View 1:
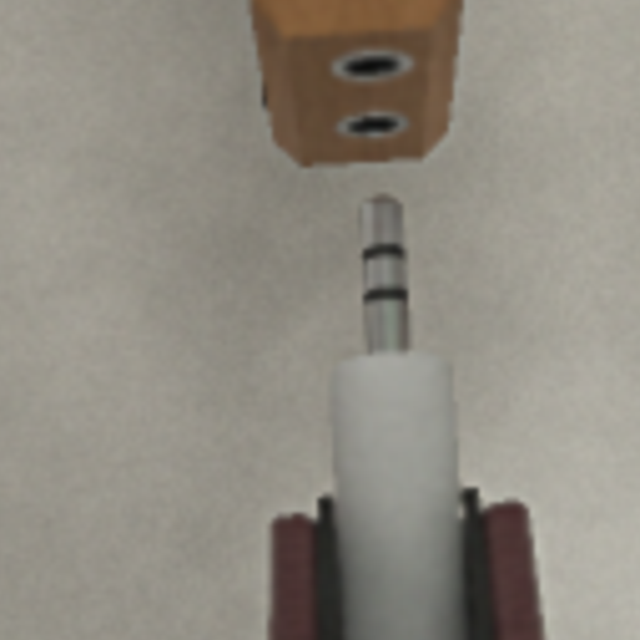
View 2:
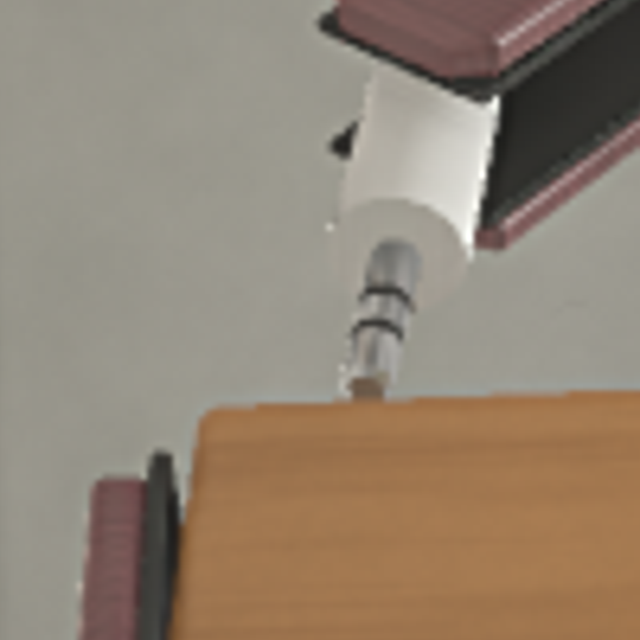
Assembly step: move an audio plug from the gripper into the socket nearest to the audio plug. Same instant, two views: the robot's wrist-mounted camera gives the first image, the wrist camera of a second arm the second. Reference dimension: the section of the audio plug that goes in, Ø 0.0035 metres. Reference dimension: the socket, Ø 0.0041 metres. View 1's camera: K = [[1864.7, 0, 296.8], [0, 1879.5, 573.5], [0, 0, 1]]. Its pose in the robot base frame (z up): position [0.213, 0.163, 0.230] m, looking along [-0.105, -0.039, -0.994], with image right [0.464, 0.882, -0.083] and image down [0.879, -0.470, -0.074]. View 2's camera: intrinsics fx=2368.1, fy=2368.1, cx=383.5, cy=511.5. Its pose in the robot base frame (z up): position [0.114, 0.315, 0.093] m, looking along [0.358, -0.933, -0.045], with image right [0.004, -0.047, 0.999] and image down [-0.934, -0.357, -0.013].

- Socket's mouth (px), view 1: x=372, y=124
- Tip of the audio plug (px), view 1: x=380, y=202
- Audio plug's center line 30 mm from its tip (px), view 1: x=402, y=574
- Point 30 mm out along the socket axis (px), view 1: x=394, y=507
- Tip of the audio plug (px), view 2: x=365, y=390
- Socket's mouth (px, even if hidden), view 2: x=400, y=451
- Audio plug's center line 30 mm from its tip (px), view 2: x=429, y=118
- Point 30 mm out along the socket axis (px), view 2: x=410, y=165
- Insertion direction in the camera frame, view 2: [-0.03, 0.70, -0.71]
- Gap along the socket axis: 6 mm
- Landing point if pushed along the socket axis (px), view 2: x=362, y=449
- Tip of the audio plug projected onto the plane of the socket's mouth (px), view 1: x=377, y=134

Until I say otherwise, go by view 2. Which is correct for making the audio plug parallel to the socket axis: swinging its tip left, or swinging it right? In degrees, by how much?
Right, 6.9 deg

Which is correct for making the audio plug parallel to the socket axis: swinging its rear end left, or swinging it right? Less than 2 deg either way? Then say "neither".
Left
